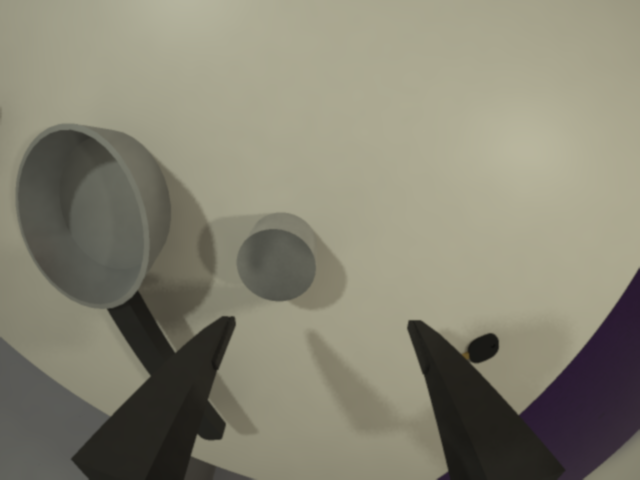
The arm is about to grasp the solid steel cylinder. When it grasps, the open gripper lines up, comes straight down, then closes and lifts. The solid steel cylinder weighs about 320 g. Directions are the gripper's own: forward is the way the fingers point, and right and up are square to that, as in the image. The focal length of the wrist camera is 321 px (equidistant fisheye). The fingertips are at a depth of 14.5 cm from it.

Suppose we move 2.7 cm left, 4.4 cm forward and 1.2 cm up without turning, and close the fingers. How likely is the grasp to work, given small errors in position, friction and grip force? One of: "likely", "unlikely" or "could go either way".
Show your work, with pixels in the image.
Open fingertips: (208, 257) and (346, 260)
Their height above the table: 1.5 cm
Way in: clear.
The fingers overlap it by 1.5 cm from their tips.
Width at the pads: 4.1 cm
Once gripped, the pads press on it head-on.
Weight: about 320 g
Center of mass: (279, 255), 0.2 cm horizontally from the middle of where it's gripped
The pads can hold that.
Answer: likely

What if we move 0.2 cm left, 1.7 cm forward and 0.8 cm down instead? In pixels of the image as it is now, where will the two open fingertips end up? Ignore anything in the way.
(240, 313) and (393, 317)

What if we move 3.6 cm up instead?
(227, 250) and (418, 254)
